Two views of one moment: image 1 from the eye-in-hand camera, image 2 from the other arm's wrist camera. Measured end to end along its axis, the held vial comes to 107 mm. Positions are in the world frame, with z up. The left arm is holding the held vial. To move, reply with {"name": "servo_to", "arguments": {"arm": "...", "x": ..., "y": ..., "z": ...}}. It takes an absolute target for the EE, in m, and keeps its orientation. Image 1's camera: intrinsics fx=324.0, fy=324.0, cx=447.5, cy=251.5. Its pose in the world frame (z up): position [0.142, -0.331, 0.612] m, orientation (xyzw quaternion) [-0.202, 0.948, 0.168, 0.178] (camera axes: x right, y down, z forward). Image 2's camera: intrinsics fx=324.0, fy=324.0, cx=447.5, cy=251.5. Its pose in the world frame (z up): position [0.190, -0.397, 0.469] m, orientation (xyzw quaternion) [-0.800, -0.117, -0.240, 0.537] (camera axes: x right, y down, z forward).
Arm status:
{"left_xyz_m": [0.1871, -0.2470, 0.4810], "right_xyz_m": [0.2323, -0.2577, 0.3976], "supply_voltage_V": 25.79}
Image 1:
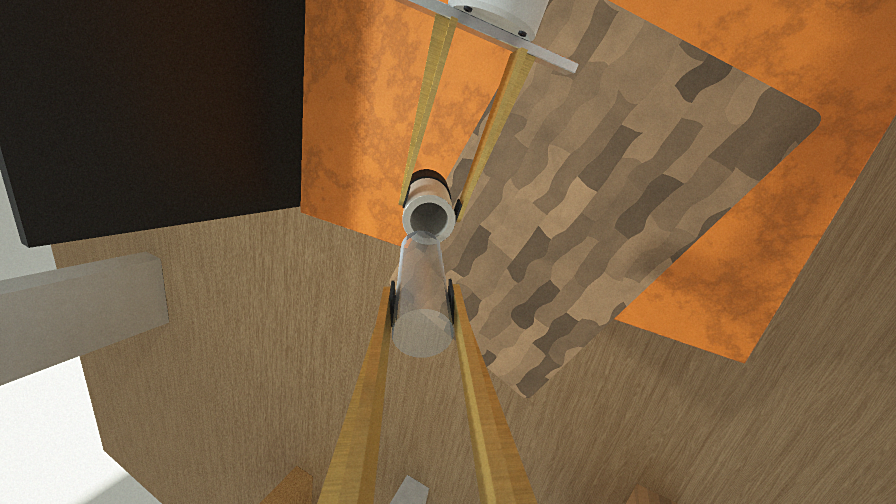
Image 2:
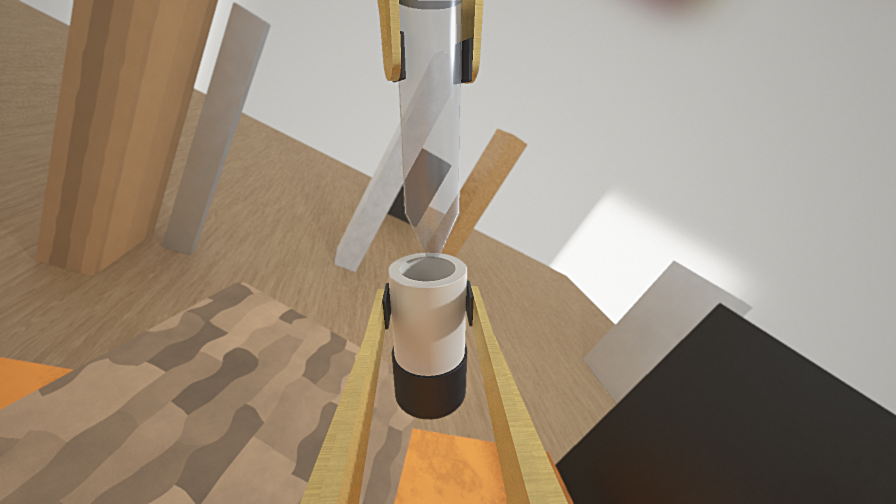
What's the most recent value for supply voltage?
25.79 V

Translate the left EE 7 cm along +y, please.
{"name": "servo_to", "arguments": {"arm": "left", "x": 0.1871, "y": -0.1770, "z": 0.4810}}

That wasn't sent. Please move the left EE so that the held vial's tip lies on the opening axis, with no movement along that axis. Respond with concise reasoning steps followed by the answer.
Now at [0.1871, -0.2470, 0.4810]
Move by [-0.0024, -0.0117, -0.0014]
x: 0.1871 - 0.0024 = 0.1847
y: -0.2470 - 0.0117 = -0.2587
z: 0.4810 - 0.0014 = 0.4796
So: {"name": "servo_to", "arguments": {"arm": "left", "x": 0.1847, "y": -0.2587, "z": 0.4796}}
